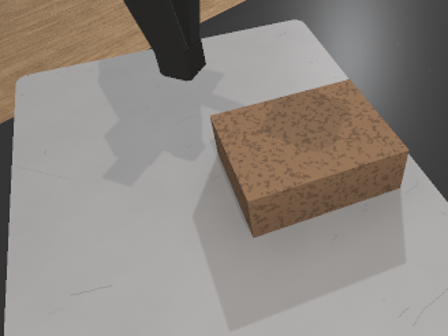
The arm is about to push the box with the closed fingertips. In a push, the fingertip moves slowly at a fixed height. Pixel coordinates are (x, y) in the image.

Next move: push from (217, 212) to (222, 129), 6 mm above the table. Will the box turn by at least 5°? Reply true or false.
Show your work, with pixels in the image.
In the image, it goes mostly up.
The center of mass is at (305, 152). Projected to the push's height, it's at (305, 163).
The push's line passes left of the center of mass.
Pushing up, left of the center of mass, turns it clockwise.
Answer: true
